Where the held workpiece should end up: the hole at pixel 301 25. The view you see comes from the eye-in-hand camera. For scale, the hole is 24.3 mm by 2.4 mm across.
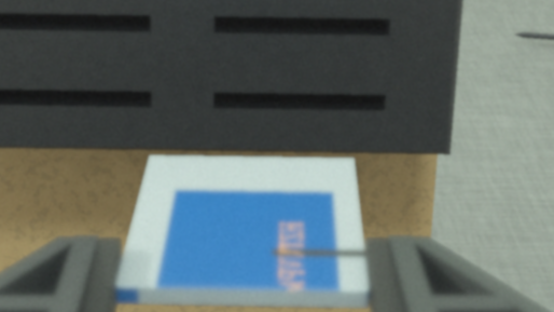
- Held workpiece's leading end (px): (251, 164)
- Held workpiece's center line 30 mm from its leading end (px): (242, 287)
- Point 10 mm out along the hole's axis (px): (305, 48)
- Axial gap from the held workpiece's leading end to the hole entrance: 31 mm
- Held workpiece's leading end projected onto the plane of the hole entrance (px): (250, 76)

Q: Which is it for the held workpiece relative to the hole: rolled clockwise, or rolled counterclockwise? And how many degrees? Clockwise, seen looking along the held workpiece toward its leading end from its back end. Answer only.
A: Counterclockwise, 1°

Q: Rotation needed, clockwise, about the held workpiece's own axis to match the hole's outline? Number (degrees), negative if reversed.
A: 1

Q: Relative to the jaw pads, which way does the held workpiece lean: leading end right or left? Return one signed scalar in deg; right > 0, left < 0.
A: 2

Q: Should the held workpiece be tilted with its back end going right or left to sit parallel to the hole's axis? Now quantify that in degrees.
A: Right, 2°

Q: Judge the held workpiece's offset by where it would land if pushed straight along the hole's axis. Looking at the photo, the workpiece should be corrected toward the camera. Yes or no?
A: Yes

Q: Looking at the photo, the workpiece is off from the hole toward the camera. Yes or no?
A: No
